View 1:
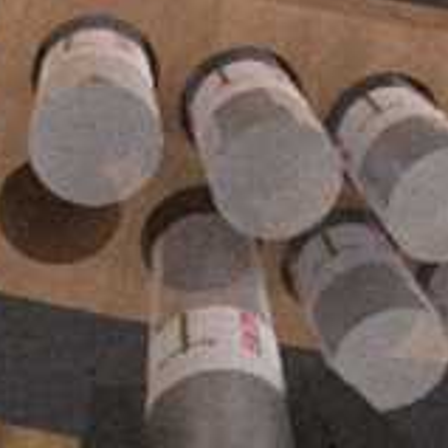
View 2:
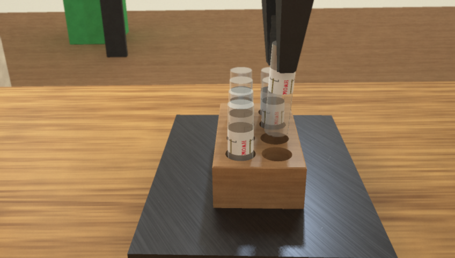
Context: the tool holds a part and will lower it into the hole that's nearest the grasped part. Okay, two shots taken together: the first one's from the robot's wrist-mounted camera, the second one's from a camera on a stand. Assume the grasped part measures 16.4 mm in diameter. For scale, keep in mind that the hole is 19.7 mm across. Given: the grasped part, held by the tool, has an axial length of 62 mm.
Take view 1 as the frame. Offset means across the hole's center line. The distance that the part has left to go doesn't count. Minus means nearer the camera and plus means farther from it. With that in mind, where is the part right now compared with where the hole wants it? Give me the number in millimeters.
+1.0 mm

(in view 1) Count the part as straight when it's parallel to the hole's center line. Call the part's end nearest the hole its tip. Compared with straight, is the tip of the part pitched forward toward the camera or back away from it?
The tip is pitched forward toward the camera.

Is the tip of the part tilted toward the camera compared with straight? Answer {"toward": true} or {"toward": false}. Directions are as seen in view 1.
{"toward": true}

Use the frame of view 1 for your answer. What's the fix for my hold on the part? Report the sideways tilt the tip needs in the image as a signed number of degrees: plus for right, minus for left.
-4°

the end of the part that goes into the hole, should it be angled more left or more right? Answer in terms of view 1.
left
